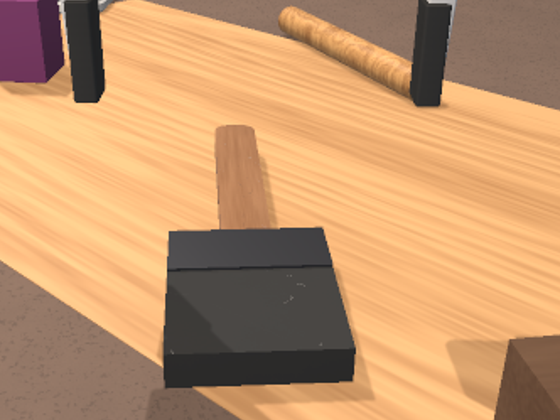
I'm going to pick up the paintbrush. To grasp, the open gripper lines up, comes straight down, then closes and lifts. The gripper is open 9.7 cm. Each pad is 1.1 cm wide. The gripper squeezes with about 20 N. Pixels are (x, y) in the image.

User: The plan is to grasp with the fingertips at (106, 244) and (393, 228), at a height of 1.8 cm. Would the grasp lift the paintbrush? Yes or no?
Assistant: No
